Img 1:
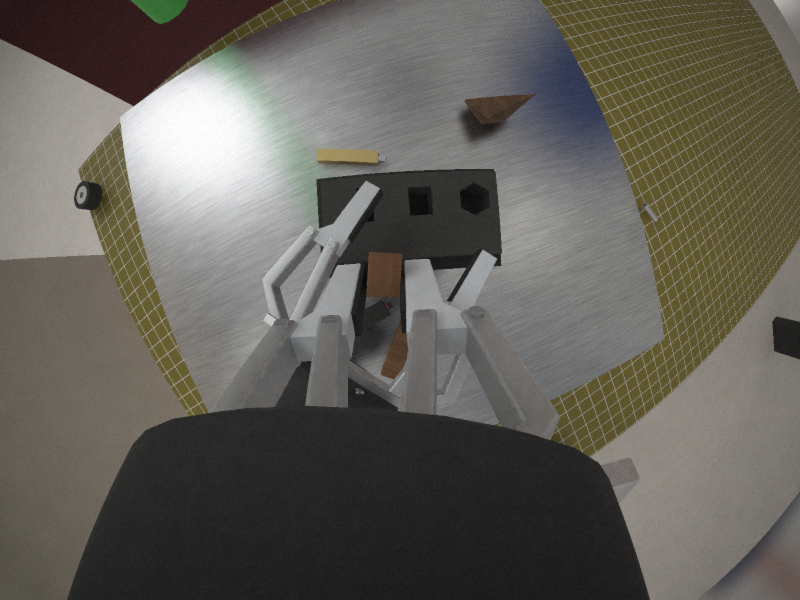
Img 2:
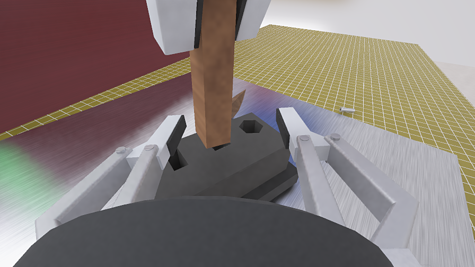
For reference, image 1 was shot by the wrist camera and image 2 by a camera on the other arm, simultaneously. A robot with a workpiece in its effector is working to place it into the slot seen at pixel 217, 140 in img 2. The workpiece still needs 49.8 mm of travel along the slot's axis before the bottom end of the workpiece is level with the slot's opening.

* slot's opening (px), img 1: (420, 200)
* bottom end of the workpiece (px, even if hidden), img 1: (379, 276)
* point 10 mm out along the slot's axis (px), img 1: (422, 198)
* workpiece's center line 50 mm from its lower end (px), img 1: (383, 275)
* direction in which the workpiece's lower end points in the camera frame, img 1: [-0.08, -0.06, 0.99]
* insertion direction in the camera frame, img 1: [-0.02, -0.13, 0.99]
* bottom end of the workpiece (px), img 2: (212, 136)
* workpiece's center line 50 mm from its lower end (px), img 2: (210, 15)
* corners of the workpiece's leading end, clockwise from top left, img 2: (195, 131), (217, 126), (230, 142), (206, 148)
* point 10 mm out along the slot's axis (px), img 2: (216, 131)
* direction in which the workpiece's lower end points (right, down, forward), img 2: [-0.06, 0.83, 0.55]
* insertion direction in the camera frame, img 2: [-0.04, 0.78, 0.63]
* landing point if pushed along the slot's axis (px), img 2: (215, 195)
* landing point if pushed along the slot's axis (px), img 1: (382, 272)
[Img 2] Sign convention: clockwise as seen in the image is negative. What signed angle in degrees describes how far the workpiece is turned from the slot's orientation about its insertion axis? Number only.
-8
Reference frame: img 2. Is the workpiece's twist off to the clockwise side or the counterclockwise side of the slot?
clockwise
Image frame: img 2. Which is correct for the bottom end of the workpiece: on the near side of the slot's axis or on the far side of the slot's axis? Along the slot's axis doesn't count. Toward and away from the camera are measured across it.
near side
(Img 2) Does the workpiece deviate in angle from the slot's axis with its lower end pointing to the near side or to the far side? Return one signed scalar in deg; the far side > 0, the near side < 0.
-5
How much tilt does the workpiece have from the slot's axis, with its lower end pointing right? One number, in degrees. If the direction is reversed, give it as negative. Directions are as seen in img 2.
-2
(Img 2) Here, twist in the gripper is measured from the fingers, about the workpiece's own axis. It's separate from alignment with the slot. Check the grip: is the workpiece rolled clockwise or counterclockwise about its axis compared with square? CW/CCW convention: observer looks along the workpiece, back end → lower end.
clockwise
